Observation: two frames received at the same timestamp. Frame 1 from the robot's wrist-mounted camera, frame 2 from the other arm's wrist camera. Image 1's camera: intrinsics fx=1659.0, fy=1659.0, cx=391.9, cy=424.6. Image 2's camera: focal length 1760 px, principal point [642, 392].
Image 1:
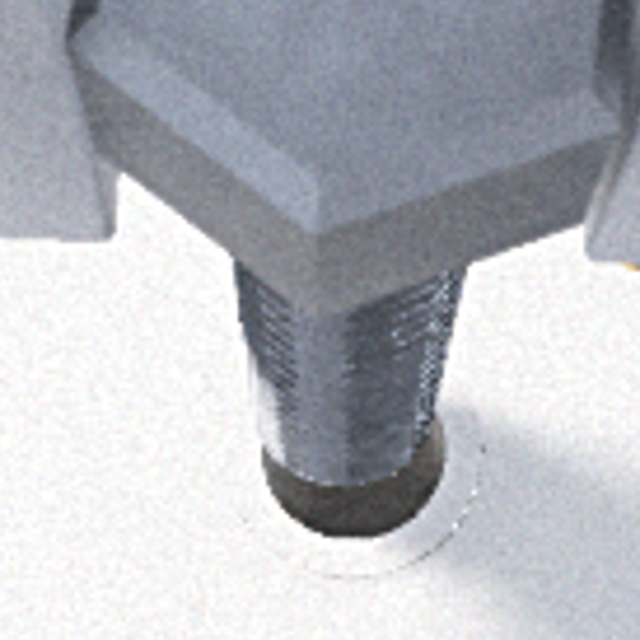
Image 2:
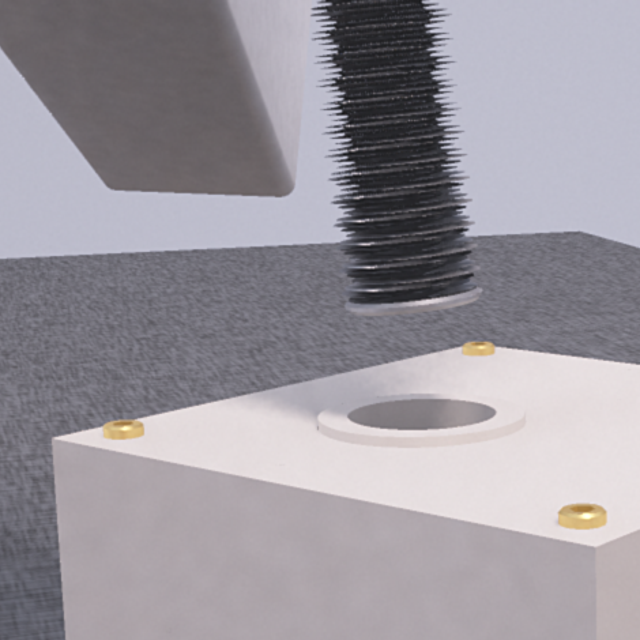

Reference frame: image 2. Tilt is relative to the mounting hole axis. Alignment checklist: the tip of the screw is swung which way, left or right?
right
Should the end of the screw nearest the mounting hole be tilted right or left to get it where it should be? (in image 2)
left
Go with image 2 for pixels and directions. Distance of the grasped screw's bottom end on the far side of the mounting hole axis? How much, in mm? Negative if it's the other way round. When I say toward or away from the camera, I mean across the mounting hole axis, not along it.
-0.8
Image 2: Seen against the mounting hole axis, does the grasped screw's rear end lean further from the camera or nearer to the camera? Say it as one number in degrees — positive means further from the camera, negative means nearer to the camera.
1
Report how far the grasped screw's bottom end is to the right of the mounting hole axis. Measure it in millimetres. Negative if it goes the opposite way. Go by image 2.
-0.6
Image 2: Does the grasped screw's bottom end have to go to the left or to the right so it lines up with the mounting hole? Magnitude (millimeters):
0.6 mm right
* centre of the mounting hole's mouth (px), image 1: [353, 449]
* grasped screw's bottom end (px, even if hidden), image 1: [343, 400]
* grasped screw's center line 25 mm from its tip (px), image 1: [348, 292]
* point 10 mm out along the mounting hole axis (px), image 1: [345, 420]
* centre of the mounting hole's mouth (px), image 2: [422, 413]
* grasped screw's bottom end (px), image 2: [414, 304]
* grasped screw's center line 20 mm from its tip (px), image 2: [393, 126]
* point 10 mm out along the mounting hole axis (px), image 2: [420, 328]
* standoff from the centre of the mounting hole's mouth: 12.8 mm
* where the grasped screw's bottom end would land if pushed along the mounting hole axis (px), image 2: [417, 415]
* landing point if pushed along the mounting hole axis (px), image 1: [354, 439]
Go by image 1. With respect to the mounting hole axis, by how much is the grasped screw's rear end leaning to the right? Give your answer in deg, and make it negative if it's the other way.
5
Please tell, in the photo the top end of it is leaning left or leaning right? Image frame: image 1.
right
